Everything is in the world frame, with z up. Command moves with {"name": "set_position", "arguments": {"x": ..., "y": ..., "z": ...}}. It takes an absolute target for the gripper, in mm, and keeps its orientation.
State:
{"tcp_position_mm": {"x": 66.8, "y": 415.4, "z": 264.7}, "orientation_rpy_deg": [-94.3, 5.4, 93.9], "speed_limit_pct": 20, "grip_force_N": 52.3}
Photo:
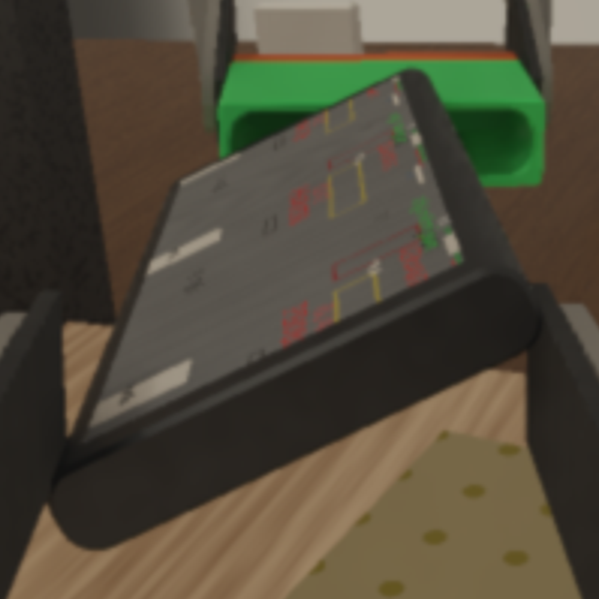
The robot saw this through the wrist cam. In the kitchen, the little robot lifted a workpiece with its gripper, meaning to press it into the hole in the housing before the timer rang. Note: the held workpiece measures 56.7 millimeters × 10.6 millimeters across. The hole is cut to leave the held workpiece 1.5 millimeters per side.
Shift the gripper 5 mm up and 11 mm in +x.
{"name": "set_position", "arguments": {"x": 77.8, "y": 415.4, "z": 269.7}}
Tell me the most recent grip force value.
52.3 N
